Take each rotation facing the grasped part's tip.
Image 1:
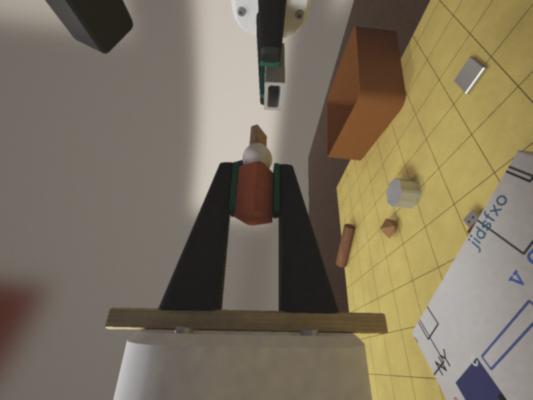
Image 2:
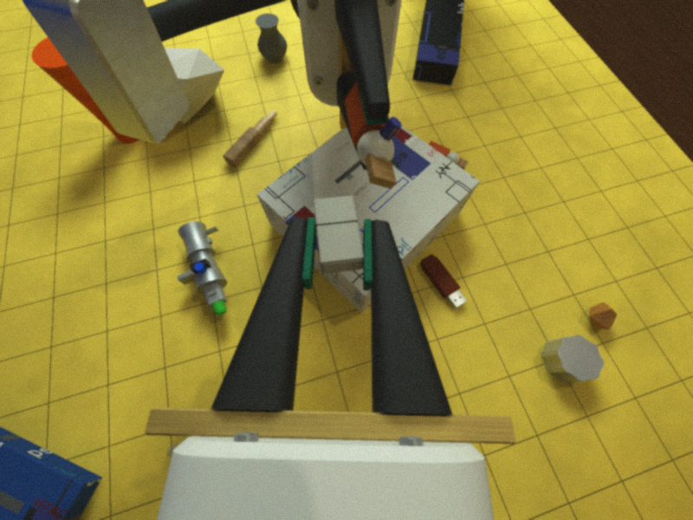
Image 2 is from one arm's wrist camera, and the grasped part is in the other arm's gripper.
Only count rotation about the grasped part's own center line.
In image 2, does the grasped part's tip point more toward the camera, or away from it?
Toward

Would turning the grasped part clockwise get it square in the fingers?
No
